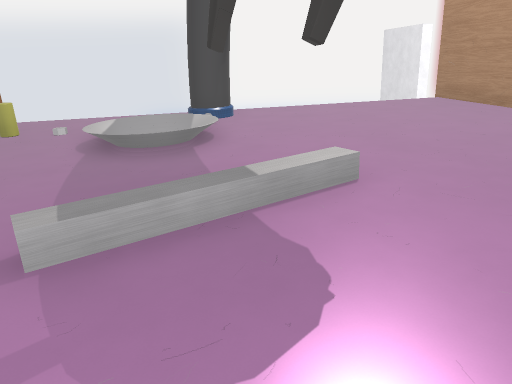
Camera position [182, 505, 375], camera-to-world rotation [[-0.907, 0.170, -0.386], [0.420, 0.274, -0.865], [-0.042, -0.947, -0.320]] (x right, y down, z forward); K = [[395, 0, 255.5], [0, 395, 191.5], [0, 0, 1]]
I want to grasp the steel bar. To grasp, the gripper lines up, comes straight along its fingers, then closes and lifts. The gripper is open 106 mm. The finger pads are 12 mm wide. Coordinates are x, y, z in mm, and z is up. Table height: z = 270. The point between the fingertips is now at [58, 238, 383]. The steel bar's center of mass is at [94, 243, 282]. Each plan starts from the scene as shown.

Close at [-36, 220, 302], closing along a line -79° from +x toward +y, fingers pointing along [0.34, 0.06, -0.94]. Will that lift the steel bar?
No.

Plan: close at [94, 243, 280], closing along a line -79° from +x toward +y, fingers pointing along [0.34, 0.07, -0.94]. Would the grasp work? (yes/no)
yes

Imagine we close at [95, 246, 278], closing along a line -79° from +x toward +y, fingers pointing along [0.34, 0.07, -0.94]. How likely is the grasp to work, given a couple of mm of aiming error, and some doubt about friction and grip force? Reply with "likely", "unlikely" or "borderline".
likely

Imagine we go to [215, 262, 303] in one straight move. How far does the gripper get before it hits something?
All the way
